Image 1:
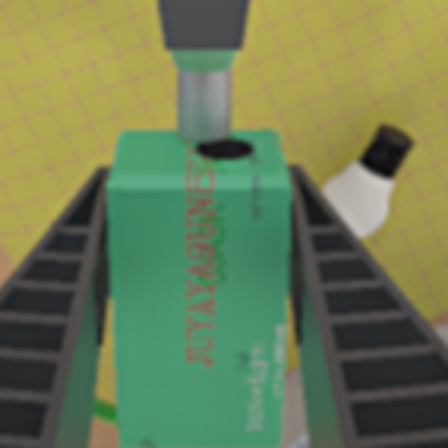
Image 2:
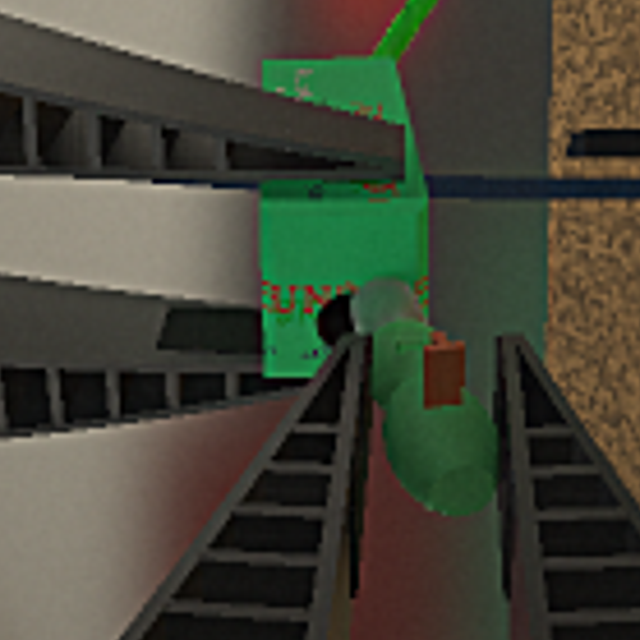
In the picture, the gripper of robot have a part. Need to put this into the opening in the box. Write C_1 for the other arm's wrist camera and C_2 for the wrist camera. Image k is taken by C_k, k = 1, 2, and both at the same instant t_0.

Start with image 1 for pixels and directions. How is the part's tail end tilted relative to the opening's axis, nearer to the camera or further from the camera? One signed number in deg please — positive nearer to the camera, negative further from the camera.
-7

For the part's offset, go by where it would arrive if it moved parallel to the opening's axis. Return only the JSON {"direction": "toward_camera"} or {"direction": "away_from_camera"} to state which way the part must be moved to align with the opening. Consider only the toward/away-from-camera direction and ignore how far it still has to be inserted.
{"direction": "toward_camera"}

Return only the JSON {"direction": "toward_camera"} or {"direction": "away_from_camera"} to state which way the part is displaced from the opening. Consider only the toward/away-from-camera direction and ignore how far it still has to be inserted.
{"direction": "away_from_camera"}
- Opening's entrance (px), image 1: (225, 148)
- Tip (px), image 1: (203, 134)
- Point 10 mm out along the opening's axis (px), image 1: (225, 92)
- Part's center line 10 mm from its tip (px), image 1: (203, 76)
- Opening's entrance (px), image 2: (353, 323)
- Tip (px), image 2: (382, 305)
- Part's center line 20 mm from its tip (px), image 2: (416, 385)
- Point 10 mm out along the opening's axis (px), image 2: (357, 362)
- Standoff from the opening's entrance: 1 mm
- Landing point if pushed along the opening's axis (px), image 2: (381, 301)
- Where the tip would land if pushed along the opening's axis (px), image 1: (203, 139)

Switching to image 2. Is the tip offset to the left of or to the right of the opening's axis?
Right

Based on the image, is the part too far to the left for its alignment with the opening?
No
